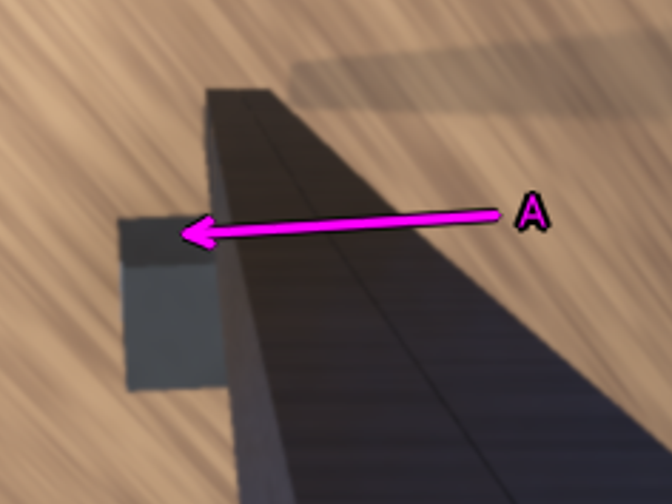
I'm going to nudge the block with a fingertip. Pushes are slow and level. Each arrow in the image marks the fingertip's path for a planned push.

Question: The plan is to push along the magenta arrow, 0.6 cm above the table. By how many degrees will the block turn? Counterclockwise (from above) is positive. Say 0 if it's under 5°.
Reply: 40
